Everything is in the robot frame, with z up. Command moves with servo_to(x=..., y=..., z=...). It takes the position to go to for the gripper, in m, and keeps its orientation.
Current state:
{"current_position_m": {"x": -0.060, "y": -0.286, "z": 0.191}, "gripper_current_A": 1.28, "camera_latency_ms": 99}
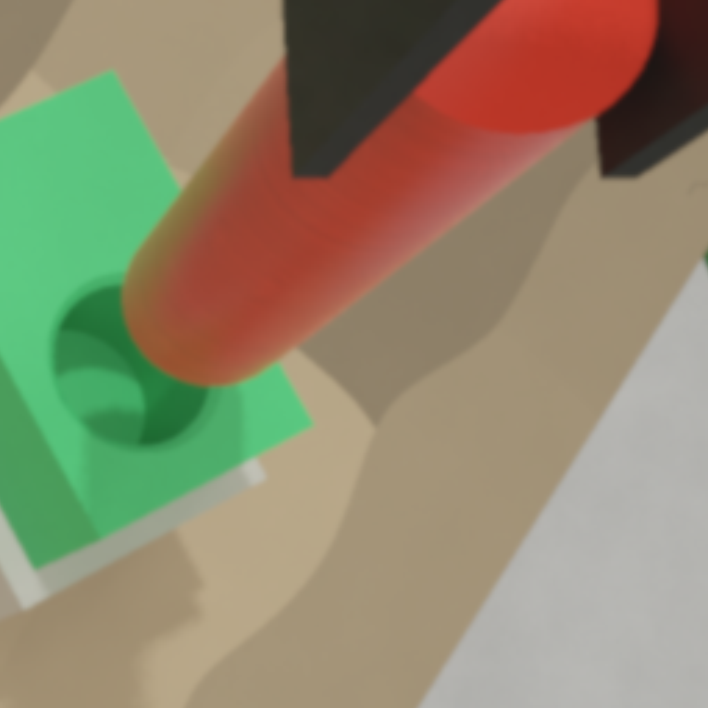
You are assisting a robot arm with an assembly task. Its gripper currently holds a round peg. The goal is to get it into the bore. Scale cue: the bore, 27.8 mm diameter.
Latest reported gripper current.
1.28 A
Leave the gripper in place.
servo_to(x=-0.060, y=-0.286, z=0.191)
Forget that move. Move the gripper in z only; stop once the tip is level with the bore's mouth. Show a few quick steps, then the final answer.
Now at {"x": -0.060, "y": -0.286, "z": 0.191}
Move by {"x": 0.000, "y": 0.000, "z": -0.028}
x: -0.060 + 0.000 = -0.060
y: -0.286 + 0.000 = -0.286
z: 0.191 - 0.028 = 0.163
=> servo_to(x=-0.060, y=-0.286, z=0.163)
